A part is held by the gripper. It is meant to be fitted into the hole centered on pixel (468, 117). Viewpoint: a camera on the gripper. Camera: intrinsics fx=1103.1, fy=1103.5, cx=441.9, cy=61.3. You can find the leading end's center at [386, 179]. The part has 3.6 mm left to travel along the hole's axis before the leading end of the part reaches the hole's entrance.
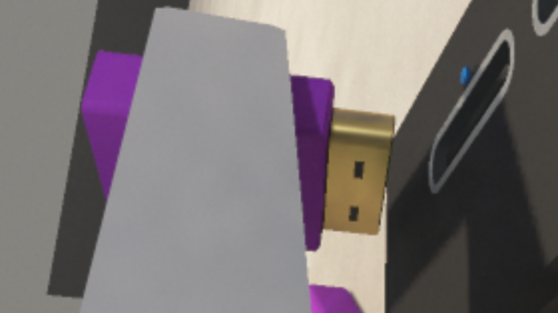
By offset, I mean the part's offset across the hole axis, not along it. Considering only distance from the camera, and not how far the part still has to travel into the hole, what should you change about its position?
Move it closer to the camera
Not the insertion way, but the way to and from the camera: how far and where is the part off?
19.7 mm too far from the camera
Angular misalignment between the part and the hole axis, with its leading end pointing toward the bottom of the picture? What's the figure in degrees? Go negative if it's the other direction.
-1
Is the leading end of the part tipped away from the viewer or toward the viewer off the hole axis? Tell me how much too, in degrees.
12° toward
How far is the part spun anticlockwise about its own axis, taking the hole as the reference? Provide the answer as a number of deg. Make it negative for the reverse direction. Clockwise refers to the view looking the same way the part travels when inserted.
+1
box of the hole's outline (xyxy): [432, 31, 511, 191]
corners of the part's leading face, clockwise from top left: [396, 108], [393, 143], [377, 241], [381, 209]
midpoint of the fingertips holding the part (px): [196, 109]
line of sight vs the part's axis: 89°
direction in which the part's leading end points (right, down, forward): [0.99, 0.12, 0.06]
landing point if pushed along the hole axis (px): [413, 182]
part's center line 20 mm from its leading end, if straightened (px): [230, 157]
